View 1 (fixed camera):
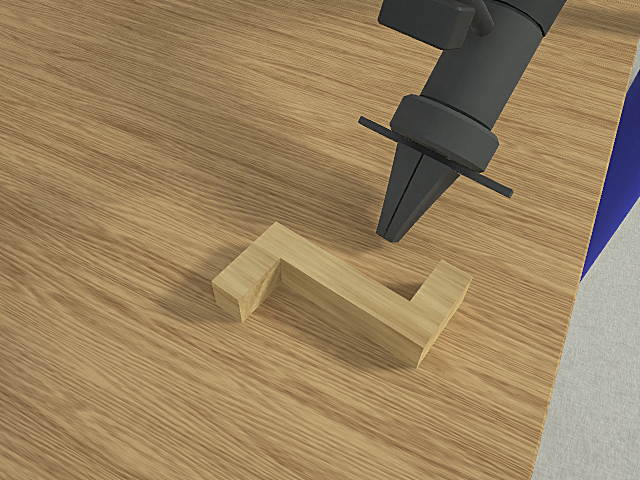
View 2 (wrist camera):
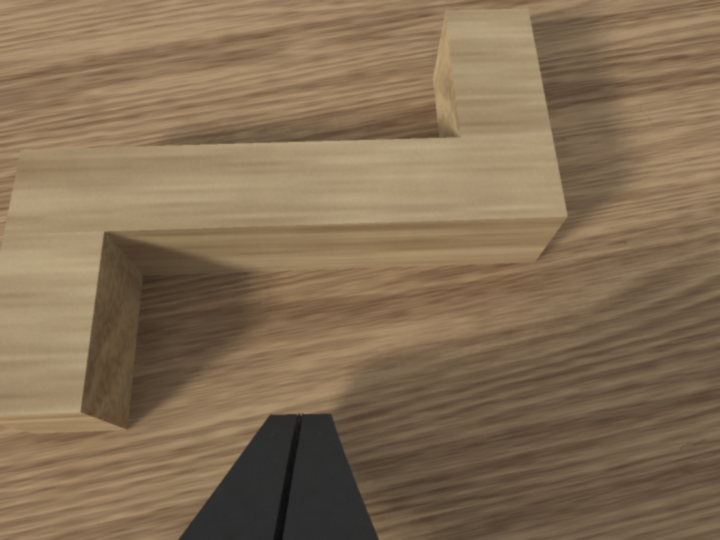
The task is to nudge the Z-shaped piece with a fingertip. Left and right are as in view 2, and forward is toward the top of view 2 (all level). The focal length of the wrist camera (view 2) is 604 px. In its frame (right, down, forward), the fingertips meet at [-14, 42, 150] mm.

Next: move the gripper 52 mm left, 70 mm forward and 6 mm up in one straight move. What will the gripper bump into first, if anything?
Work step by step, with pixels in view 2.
Path of the gripper's tip: [302, 439] to [124, 181]
Height above the table: 12 mm to 18 mm
After 55 mm, a finger hits the Z-shaped piece at [180, 243].
Answer: The Z-shaped piece
